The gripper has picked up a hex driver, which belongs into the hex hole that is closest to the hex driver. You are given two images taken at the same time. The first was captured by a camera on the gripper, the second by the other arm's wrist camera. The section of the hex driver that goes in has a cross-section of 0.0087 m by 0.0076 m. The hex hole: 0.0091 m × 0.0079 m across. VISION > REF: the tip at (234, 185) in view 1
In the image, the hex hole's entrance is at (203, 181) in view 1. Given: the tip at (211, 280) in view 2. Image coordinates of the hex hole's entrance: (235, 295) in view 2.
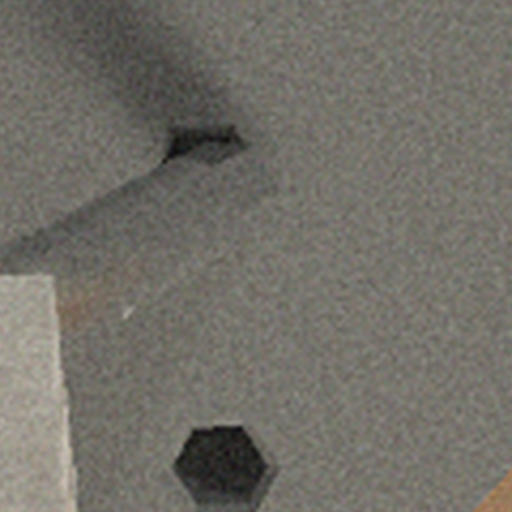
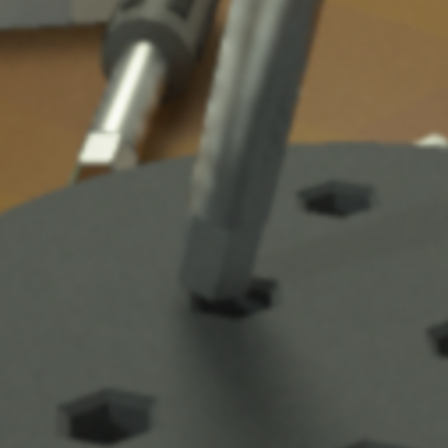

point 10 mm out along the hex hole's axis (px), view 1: (193, 210)
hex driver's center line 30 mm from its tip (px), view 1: (85, 269)
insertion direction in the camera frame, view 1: [-0.06, -0.33, 0.94]
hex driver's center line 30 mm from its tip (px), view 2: (267, 44)
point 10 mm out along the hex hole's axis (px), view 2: (229, 212)
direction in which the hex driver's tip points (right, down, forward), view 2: [-0.29, 0.74, 0.61]
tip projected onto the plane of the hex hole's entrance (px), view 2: (212, 291)
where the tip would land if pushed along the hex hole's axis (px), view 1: (235, 181)

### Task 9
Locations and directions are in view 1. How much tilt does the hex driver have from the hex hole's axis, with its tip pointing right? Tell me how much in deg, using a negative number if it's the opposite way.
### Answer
18

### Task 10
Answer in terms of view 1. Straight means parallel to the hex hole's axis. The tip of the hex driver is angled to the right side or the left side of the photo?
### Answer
It is angled to the right side.

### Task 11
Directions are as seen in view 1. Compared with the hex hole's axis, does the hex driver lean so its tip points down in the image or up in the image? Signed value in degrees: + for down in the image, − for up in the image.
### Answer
2

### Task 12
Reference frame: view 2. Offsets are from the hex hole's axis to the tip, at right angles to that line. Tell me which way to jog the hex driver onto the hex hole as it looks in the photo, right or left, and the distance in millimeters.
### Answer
Right, 2.5 millimeters

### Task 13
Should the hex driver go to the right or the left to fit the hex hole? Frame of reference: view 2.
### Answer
It should go to the right.
